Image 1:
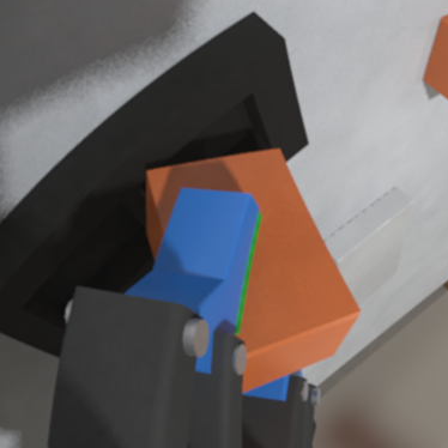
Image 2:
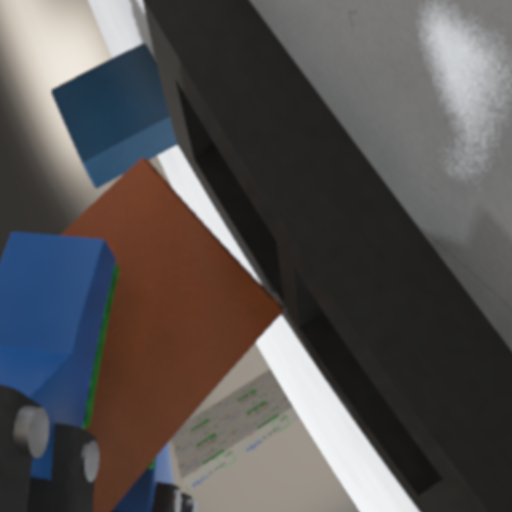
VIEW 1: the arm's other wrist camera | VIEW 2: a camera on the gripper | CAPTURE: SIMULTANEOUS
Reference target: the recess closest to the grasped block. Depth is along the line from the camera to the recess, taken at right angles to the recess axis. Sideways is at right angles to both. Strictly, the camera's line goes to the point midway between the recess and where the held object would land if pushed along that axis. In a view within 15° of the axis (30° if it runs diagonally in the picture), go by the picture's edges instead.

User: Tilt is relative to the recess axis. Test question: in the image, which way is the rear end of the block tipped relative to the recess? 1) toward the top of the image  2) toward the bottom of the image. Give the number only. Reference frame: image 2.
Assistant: 2
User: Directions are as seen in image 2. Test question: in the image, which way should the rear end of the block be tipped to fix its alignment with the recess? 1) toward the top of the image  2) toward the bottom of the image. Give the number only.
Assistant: 1
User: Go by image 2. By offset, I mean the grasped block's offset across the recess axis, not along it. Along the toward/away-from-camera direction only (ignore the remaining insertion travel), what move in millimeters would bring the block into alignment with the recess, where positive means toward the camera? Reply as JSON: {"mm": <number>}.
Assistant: {"mm": 1.0}
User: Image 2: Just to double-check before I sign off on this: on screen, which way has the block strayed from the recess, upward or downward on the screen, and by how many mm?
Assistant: Downward, 4.7 mm
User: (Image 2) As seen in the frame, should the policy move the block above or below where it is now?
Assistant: Above
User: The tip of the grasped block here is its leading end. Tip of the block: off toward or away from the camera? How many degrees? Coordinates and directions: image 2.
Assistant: Away, 8°
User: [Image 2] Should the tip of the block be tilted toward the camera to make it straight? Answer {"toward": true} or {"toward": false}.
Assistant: {"toward": true}
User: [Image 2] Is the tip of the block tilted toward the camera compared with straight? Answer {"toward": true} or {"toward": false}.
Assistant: {"toward": false}
